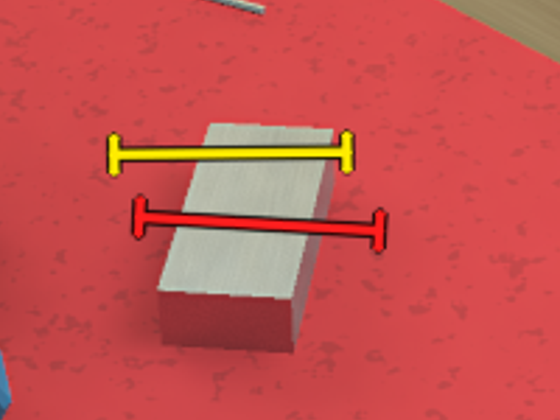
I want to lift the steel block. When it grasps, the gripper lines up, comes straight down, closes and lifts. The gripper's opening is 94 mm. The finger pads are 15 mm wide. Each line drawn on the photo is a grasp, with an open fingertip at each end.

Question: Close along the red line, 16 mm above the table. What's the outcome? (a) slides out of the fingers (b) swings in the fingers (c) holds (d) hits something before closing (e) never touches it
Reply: c
